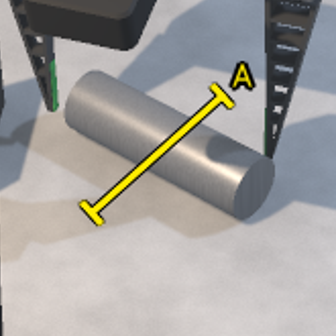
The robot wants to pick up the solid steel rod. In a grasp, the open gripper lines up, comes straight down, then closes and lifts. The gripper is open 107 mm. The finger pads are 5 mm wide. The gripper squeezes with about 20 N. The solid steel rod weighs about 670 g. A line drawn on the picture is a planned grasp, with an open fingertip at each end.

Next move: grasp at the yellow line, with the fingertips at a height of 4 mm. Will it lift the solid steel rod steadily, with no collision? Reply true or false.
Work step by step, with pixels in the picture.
Open fingertips: (91, 212) and (222, 96)
Way in: clear.
The fingers overlap it by 28 mm from their tips.
Width at the pads: 32 mm
Once gripped, the pads press on it about 5° from head-on.
Weight: about 670 g
Center of mass: (167, 142), 8 mm horizontally from the middle of where it's gripped
The pads can hold that.
Answer: true
